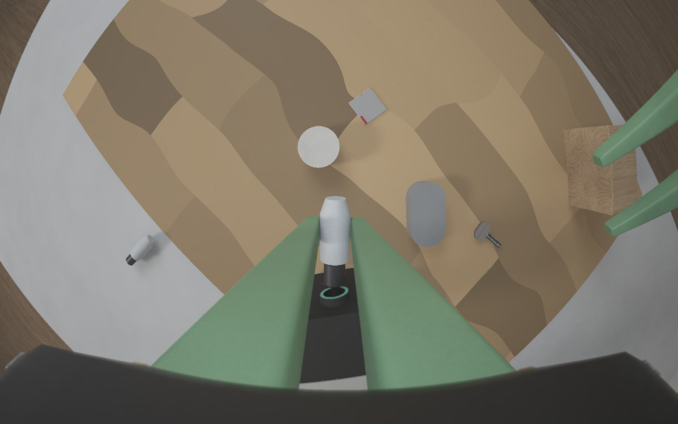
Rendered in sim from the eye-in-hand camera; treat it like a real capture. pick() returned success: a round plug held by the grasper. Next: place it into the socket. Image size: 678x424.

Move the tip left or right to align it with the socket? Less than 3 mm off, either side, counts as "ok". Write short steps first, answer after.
Tip at [334, 284], socket at [334, 292]
Gap along the axis ≈ 2.0 mm
Pushed straight in, it lands at [335, 288]
Its miss has a component of 1.7 px right
Scale that way ≈ 2.05 px/mm
Offset = 1.7 / 2.05 = 0.8 mm
Answer: ok

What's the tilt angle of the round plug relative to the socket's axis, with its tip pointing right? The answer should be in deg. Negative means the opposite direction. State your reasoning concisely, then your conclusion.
Tip at [334, 284]
30 mm back along its center line: [335, 227]
If it were straight, that would be at [322, 226]
The difference has a component of 12.2 px right
At about 2.16 px/mm, that's 12.2 / 2.16 = 5.6 mm
Its tail end leans asin(5.6 / 30) = 11° that way, so its tip points left
Answer: -11

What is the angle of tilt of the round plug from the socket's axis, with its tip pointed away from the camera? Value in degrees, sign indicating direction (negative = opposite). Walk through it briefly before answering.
If it were straight, the round plug would be seen about 67° from end-on
It's seen about 61° from end-on
Its tail end leans 67 - 61 = 6° closer to the camera, so its tip points farther from the camera
Answer: +6

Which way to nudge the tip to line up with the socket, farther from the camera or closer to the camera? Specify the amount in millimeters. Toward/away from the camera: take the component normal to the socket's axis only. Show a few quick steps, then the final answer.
Tip at [334, 284], socket at [334, 292]
Gap along the axis ≈ 2.0 mm
Pushed straight in, it lands at [335, 288]
Its miss has a component of 3.4 px farther from the camera
Scale that way ≈ 0.82 px/mm
Offset = 3.4 / 0.82 = 4.1 mm
Answer: Closer, 4.1 mm

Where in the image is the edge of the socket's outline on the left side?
[323, 294]

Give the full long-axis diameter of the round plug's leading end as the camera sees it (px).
14 px

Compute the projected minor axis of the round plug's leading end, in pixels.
7 px

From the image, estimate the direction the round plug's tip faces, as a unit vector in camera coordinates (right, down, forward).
[-0.02, 0.97, 0.25]

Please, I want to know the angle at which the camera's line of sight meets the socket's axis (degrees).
66 degrees
